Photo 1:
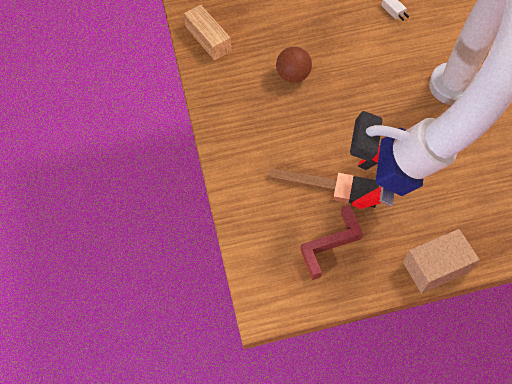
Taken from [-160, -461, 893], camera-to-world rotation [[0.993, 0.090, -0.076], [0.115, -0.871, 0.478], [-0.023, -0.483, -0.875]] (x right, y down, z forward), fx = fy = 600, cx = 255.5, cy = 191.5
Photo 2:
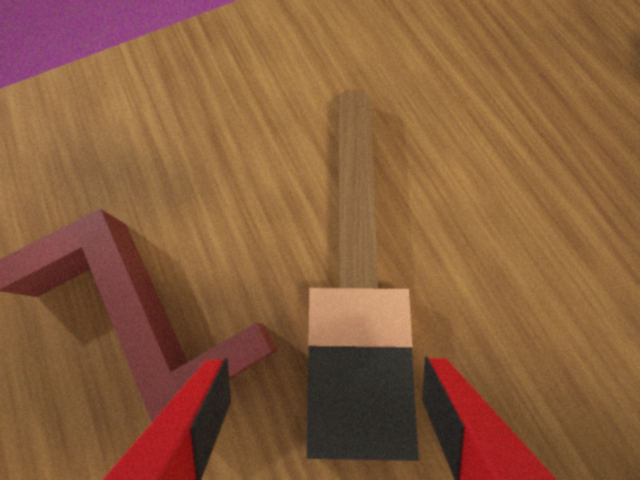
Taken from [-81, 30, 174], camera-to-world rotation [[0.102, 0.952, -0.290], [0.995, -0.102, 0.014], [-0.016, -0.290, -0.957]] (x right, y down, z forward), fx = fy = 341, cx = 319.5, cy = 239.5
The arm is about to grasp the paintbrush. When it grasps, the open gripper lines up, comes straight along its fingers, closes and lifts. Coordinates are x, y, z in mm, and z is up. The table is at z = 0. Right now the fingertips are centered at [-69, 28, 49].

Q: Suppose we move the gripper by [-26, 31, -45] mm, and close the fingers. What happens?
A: A finger hits the paintbrush on the way in.
